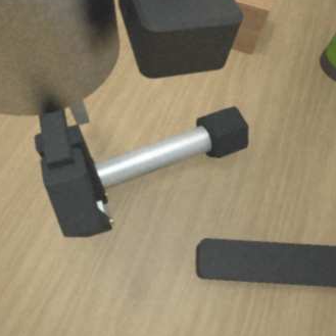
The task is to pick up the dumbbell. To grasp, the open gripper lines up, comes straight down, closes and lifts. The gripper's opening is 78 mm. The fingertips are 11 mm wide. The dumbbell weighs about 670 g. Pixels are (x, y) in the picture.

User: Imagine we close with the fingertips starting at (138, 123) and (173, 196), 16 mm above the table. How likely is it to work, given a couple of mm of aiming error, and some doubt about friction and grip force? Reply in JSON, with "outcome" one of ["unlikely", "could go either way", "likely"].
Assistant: {"outcome": "likely"}
